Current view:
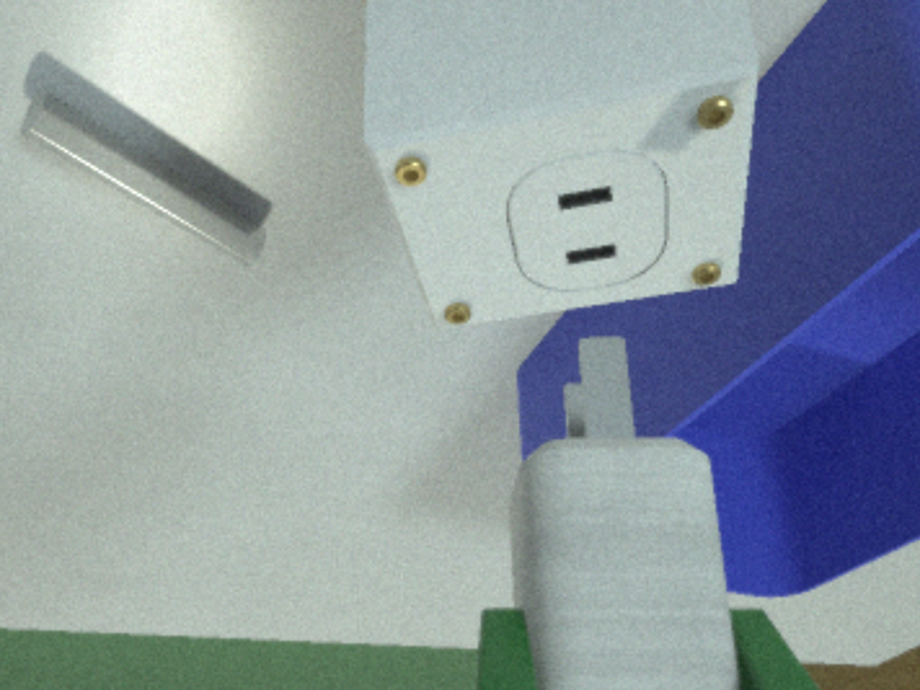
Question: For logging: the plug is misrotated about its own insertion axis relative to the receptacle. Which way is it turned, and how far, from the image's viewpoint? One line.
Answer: clockwise 14.7 degrees
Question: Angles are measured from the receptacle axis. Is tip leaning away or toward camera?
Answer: toward
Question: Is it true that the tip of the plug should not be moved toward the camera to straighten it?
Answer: Yes
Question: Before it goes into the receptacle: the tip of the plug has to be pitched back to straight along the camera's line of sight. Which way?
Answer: Away from the lens
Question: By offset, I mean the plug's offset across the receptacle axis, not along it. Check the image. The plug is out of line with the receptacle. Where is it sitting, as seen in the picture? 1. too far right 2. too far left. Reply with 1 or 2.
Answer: 2
